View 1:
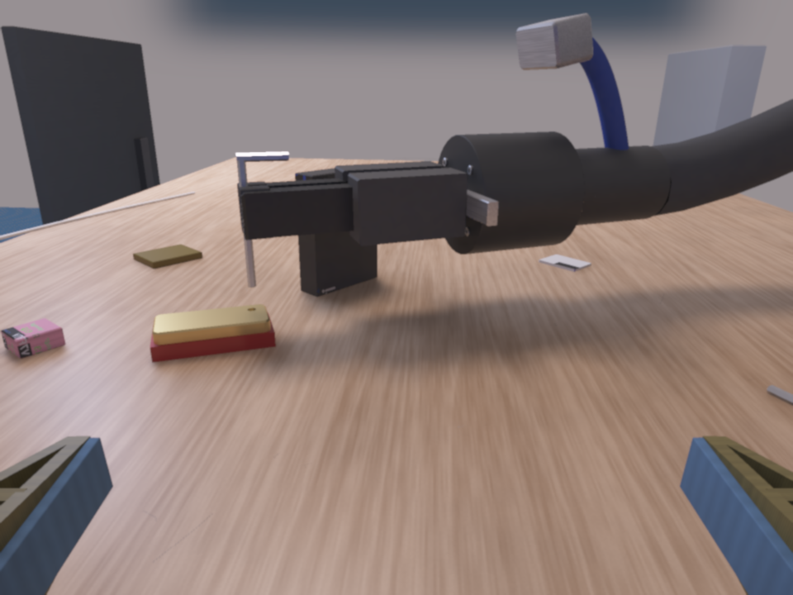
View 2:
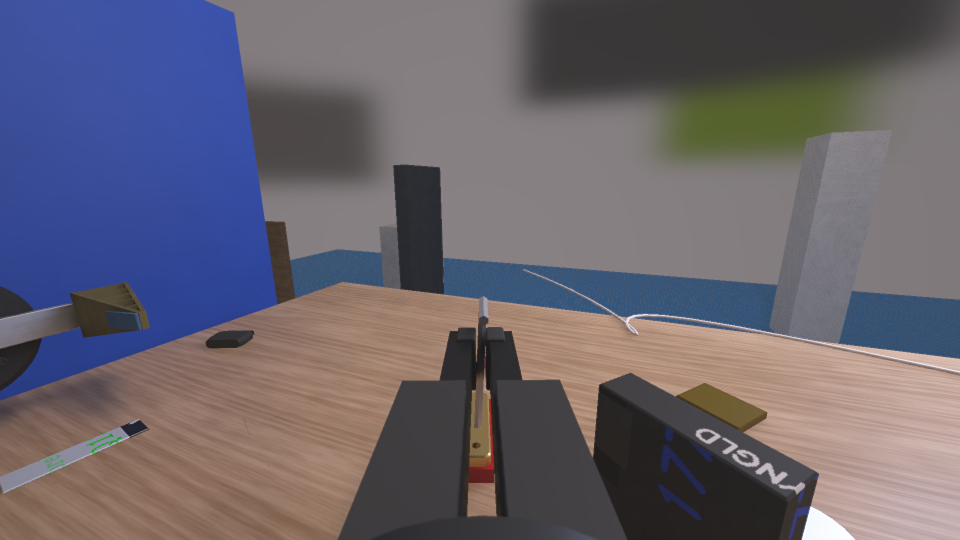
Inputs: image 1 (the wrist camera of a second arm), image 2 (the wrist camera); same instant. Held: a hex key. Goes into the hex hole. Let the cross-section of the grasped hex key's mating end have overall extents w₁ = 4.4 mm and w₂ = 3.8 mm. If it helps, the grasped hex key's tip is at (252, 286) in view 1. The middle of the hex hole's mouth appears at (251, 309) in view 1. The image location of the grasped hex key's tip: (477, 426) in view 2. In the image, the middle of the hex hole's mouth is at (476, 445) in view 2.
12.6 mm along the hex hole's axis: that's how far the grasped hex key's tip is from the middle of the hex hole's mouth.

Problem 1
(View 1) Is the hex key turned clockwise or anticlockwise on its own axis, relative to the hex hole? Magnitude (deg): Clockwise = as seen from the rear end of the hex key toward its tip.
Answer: Unclear from this view: somewhere between 19 degrees clockwise and 10 degrees anticlockwise. I'd look again from closer, or from another side.
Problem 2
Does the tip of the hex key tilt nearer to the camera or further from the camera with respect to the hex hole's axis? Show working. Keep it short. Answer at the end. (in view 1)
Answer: If it were straight, the hex key would be seen about 71° from end-on
It's seen about 73° from end-on
Its rear end leans 73 - 71 = 2° further from the camera, so its tip points nearer to the camera
=> nearer
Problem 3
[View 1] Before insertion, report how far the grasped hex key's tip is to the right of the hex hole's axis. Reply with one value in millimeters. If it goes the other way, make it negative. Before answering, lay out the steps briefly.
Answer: Tip at (252, 286), hex hole at (251, 309)
Gap along the axis ≈ 12.6 mm
Pushed straight in, it lands at (254, 308)
Its miss has a component of 2.4 px to the right
Scale that way ≈ 1.9 px/mm
Offset = 2.4 / 1.9 = 1.3 mm
=> +1.3
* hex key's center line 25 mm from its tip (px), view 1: (248, 241)
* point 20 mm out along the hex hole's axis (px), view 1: (248, 274)
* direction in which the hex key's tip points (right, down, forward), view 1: [0.00, 0.95, 0.31]
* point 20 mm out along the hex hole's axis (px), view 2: (475, 412)
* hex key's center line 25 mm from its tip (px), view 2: (479, 382)
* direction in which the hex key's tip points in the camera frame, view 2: [-0.04, 0.97, 0.23]
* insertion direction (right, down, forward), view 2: [0.01, 0.97, 0.24]
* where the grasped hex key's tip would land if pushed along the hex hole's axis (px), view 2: (478, 447)
